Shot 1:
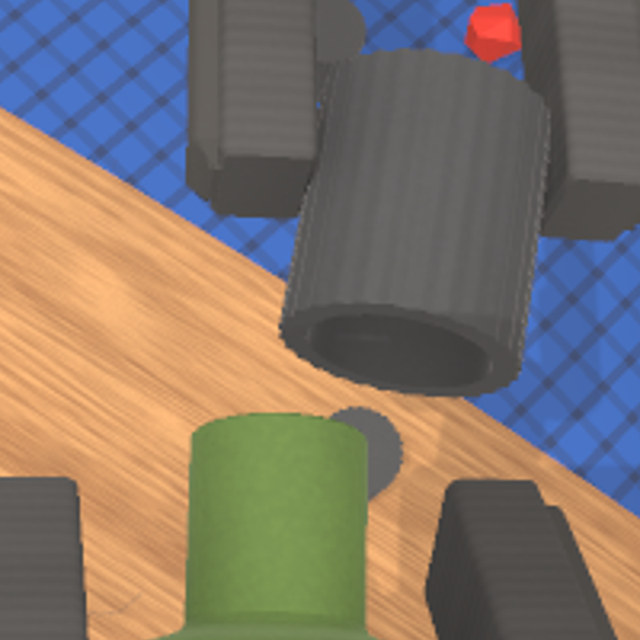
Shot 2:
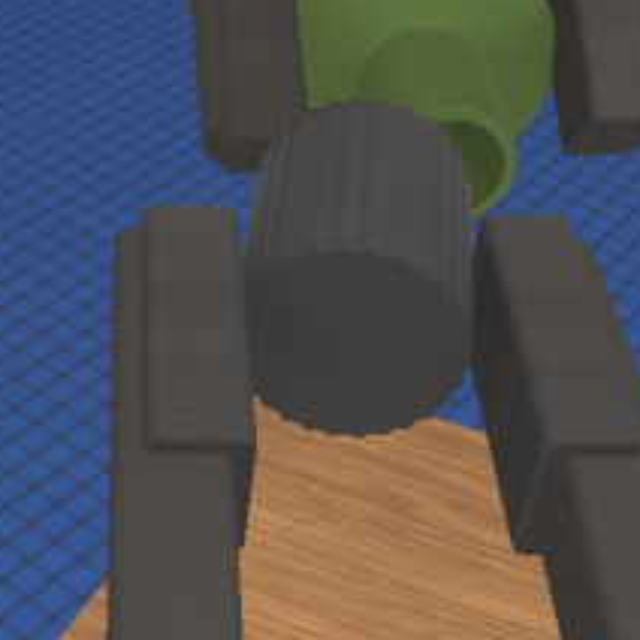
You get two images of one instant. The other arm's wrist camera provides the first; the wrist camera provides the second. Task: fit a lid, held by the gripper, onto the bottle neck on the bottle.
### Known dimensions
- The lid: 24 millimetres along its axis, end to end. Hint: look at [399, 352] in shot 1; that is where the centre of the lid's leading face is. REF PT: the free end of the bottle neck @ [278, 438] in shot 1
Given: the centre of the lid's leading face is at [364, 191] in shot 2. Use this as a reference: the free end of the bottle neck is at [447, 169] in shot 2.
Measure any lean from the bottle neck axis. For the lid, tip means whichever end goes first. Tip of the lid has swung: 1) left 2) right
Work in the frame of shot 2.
2

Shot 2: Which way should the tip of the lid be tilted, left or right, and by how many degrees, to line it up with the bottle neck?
Left, 9 degrees

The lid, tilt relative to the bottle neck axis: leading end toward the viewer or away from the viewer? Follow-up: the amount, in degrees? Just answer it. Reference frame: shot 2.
away, 4 degrees

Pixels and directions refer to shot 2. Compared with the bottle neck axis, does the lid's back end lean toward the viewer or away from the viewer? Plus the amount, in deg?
toward, 4 degrees

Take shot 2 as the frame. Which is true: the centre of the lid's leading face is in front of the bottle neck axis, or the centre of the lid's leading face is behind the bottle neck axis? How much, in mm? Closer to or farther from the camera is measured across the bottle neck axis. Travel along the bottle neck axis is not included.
in front, 5.4 mm

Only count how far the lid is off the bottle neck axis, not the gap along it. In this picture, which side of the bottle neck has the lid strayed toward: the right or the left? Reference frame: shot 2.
It has strayed toward the left.

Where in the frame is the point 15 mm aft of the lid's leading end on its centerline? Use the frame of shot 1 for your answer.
[424, 194]

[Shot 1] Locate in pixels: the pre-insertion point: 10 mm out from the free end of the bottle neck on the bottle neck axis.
[280, 326]

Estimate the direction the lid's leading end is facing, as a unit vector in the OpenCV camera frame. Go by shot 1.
[-0.23, 0.96, -0.19]

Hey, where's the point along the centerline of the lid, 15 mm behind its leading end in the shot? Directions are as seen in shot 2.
[355, 286]

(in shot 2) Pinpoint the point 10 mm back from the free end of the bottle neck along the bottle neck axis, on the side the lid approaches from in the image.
[464, 229]

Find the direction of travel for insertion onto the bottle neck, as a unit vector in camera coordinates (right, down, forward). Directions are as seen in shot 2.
[0.03, -0.61, 0.79]

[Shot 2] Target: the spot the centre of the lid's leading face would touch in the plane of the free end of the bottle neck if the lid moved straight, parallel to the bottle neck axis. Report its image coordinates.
[355, 148]

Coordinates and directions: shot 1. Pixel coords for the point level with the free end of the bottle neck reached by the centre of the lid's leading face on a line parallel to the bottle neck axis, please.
[399, 436]
